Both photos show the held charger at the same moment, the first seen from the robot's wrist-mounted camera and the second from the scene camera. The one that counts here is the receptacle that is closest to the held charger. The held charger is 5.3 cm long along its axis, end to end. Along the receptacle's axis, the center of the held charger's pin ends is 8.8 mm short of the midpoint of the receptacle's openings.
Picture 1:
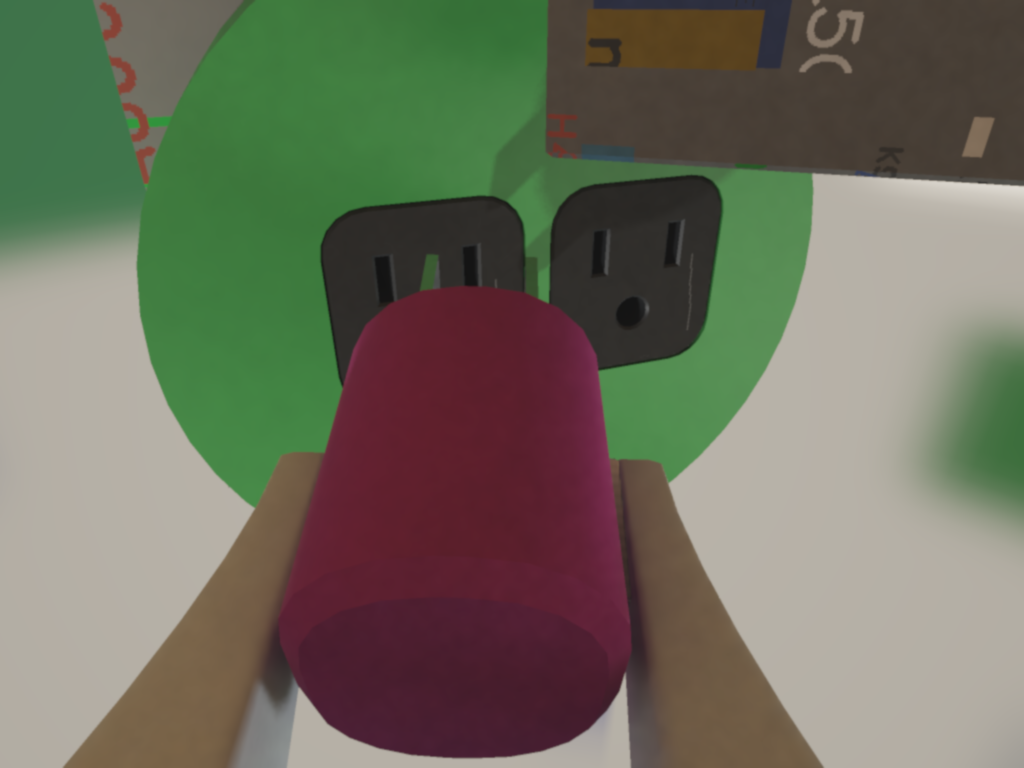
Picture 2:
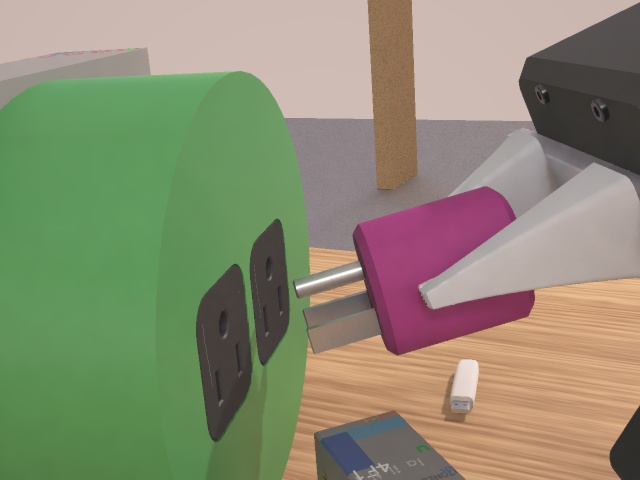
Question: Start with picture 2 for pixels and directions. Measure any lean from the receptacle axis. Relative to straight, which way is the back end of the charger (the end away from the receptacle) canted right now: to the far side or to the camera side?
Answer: Far side

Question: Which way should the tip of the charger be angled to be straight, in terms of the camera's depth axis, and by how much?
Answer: Away from the camera, 12.9°

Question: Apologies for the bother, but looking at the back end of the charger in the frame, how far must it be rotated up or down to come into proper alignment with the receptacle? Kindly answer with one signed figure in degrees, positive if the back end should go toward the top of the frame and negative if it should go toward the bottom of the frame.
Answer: -17.8°

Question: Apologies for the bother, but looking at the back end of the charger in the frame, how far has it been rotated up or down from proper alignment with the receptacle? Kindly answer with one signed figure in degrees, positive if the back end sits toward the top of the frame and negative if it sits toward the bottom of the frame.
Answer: +17.8°

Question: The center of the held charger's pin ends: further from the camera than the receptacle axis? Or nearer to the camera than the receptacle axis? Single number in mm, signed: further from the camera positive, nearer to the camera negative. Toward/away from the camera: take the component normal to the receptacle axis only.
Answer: -3.8

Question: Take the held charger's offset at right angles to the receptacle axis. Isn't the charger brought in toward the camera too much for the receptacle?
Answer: Yes
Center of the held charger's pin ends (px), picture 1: (482, 306)
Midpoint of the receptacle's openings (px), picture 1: (431, 307)
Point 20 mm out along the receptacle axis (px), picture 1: (466, 371)
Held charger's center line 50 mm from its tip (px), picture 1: (458, 660)
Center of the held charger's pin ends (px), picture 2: (301, 312)
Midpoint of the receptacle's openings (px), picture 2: (271, 290)
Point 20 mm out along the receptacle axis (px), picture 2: (351, 292)
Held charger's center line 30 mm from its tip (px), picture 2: (422, 276)
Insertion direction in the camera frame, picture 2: [-0.97, 0.00, 0.23]
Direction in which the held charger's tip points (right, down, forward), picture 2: [-0.96, 0.28, -0.01]
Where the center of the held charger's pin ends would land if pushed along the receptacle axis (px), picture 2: (266, 311)
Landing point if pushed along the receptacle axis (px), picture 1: (466, 283)
